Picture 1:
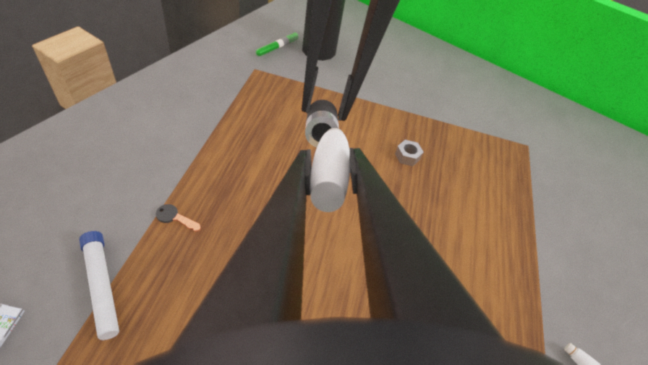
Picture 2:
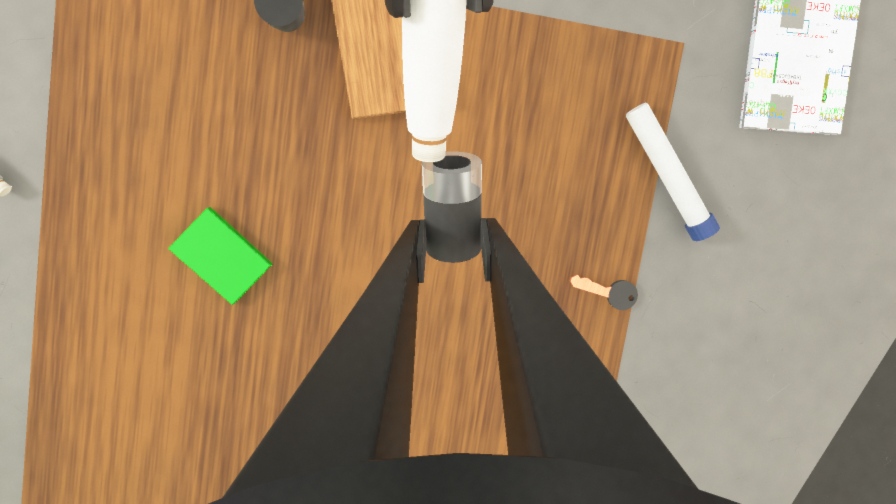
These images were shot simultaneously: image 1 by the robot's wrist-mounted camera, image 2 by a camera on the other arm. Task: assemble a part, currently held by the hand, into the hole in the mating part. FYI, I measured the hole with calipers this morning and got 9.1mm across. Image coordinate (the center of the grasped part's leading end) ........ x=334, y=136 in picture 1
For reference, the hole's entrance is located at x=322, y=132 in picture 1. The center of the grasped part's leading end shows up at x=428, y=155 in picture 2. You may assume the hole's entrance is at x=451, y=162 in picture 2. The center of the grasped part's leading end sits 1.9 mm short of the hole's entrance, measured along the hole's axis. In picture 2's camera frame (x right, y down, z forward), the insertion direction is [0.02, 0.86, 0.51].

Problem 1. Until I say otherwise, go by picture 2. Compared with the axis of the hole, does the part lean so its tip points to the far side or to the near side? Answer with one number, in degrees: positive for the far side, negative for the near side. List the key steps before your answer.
Tip at x=428, y=155
30 mm back along its center line: x=433, y=22
If it were straight, that would be at x=422, y=20
The difference has a component of 1.4 px to the near side
At about 0.74 px/mm, that's 1.4 / 0.74 = 1.9 mm
Its back end leans asin(1.9 / 30) = 4° that way, so its tip points to the far side
=> +4
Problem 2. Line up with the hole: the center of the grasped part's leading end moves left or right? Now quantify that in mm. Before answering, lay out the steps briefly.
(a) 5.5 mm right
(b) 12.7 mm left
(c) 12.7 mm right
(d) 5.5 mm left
Tip at x=428, y=155, hole at x=451, y=162
Gap along the axis ≈ 1.9 mm
Pushed straight in, it lands at x=429, y=162
Its miss has a component of 22.8 px left
Scale that way ≈ 4.18 px/mm
Offset = 22.8 / 4.18 = 5.5 mm
=> a
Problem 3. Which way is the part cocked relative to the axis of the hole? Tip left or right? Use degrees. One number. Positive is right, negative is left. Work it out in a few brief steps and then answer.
Tip at x=428, y=155
30 mm back along its center line: x=433, y=22
If it were straight, that would be at x=422, y=20
The difference has a component of 10.8 px right
At about 4.77 px/mm, that's 10.8 / 4.77 = 2.3 mm
Its back end leans asin(2.3 / 30) = 4° that way, so its tip points left
=> -4
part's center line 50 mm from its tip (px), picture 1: x=328, y=185
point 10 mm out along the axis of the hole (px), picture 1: x=322, y=141
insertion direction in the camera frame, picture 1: [0.00, -0.47, 0.88]
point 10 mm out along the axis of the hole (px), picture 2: x=450, y=121
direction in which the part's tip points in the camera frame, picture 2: [-0.05, 0.83, 0.56]
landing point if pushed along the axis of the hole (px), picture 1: x=334, y=135
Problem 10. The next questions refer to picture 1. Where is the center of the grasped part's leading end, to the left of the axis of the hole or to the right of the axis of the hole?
right
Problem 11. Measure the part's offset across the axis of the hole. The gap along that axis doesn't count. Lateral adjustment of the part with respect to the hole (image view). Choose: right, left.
Left
